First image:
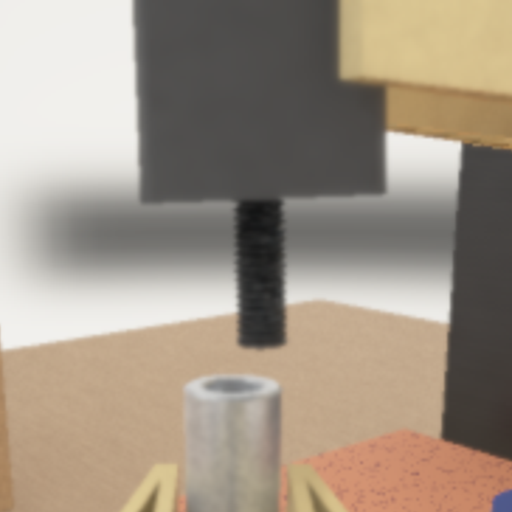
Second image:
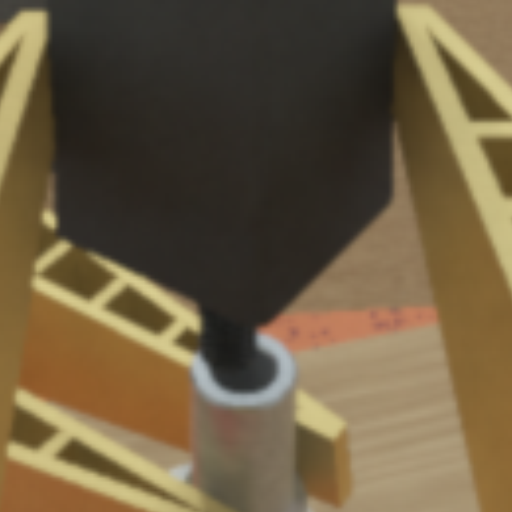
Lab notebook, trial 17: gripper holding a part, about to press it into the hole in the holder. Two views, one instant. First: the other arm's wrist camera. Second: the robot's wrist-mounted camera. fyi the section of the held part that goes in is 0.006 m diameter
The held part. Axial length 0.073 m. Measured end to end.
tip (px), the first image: [262, 344]
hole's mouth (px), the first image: [233, 385]
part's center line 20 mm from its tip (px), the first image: [258, 161]
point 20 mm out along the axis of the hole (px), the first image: [233, 207]
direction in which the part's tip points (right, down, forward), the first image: [0.04, 0.95, 0.31]
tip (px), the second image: [228, 353]
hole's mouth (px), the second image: [243, 367]
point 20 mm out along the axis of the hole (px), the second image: [244, 213]
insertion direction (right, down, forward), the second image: [0.01, 0.89, 0.45]
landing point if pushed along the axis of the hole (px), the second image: [228, 388]
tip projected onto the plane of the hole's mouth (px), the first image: [261, 384]
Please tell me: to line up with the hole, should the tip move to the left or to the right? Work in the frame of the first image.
left
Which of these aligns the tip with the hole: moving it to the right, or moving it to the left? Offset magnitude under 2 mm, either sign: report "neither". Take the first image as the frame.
left
